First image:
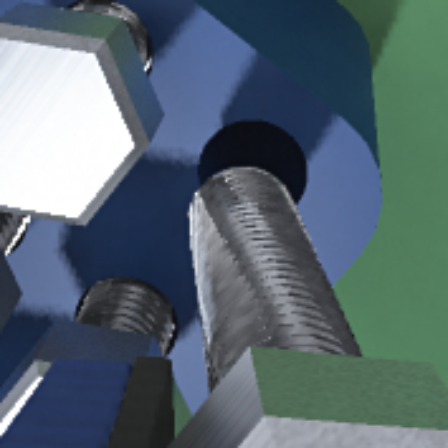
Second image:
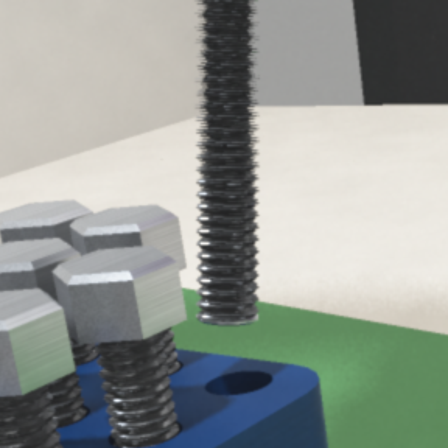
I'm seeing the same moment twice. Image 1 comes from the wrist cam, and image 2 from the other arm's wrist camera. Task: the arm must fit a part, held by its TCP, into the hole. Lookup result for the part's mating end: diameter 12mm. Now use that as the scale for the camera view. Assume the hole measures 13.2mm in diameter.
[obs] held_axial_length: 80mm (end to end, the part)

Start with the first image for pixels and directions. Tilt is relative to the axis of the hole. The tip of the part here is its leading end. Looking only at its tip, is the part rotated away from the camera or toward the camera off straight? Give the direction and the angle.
Away from the camera, 7°
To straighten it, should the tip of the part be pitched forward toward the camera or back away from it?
The tip should be pitched forward toward the camera.
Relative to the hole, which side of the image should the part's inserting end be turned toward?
Right
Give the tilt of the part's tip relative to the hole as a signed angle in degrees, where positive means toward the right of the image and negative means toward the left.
-7°
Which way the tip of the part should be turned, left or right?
It should be turned to the right.
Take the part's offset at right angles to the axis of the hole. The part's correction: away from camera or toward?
Toward the camera.
